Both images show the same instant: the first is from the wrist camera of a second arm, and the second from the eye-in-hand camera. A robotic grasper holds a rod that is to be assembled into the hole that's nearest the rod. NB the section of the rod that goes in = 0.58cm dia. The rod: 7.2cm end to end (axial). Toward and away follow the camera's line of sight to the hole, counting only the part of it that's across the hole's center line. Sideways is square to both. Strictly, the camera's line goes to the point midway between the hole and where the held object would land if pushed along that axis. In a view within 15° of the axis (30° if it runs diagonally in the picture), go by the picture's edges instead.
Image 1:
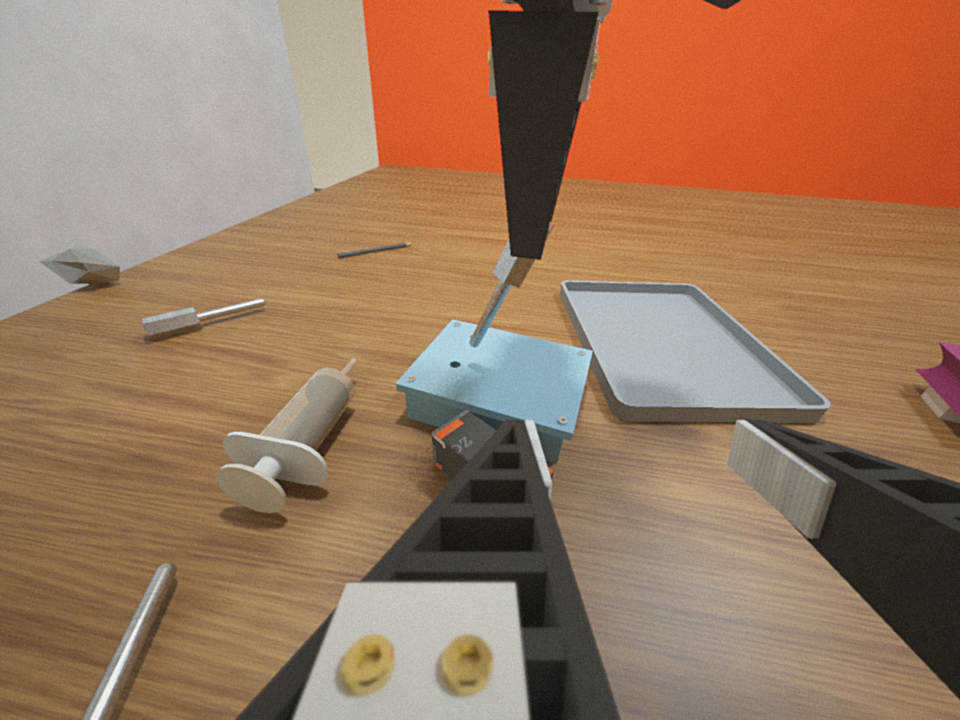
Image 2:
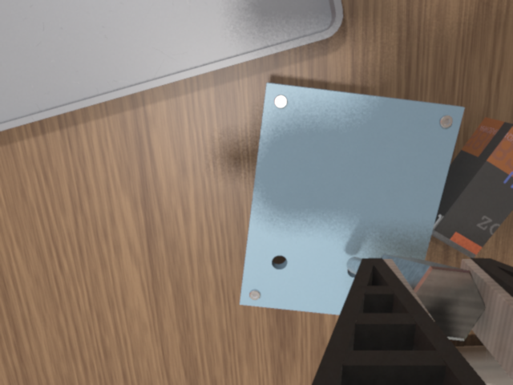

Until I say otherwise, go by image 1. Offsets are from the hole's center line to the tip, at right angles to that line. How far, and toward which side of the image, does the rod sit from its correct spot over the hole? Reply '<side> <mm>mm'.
right 9.0mm

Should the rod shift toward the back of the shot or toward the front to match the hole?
Toward the front

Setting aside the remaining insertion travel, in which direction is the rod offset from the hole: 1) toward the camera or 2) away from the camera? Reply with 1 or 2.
2

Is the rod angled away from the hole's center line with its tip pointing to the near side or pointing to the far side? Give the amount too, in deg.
far side, 7°

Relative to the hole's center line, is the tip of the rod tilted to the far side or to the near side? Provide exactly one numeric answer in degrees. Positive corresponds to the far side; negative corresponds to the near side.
7

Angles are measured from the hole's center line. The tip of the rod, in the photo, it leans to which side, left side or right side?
left

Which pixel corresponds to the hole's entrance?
[455, 364]

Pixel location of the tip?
[472, 346]

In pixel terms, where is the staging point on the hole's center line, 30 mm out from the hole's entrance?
[455, 314]

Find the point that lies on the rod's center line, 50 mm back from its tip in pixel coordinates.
[514, 265]

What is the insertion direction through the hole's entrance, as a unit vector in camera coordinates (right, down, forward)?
[-0.04, 0.81, 0.58]

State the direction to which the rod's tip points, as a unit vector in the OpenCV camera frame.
[-0.38, 0.69, 0.62]

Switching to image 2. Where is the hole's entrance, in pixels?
[355, 270]

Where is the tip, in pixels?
[353, 264]

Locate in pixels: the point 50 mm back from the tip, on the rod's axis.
[405, 285]

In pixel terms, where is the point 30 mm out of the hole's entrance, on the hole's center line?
[375, 314]

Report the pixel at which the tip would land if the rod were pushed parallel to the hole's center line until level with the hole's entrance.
[346, 251]

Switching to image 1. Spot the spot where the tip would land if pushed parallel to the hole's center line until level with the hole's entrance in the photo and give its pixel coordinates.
[472, 363]

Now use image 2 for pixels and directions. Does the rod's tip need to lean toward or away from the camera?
It needs to lean toward the camera.

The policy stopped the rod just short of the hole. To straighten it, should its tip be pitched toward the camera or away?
Its tip should be pitched toward the camera.
